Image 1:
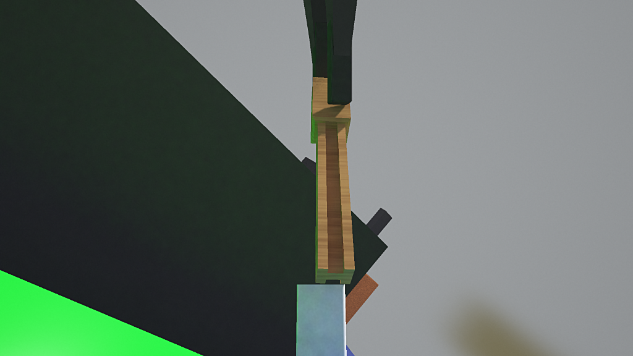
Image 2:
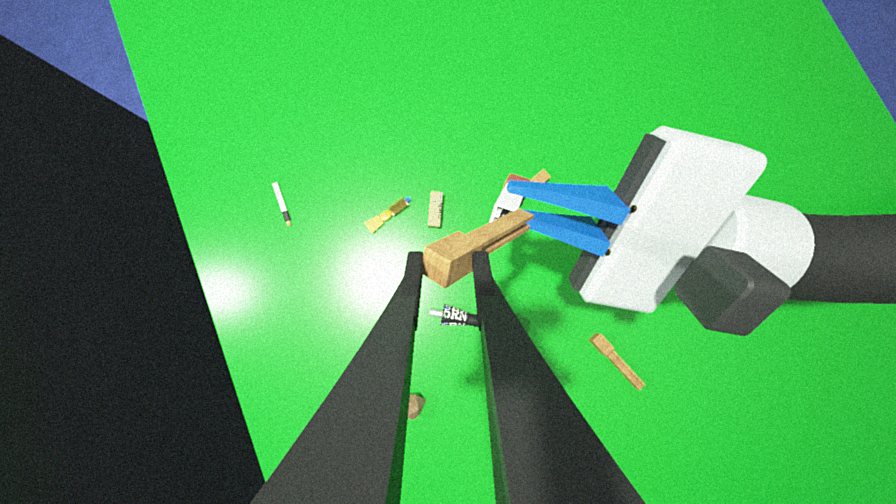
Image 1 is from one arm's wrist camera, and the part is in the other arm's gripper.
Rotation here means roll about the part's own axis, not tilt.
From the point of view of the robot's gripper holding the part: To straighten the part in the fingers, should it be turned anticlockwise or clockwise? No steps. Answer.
Anticlockwise
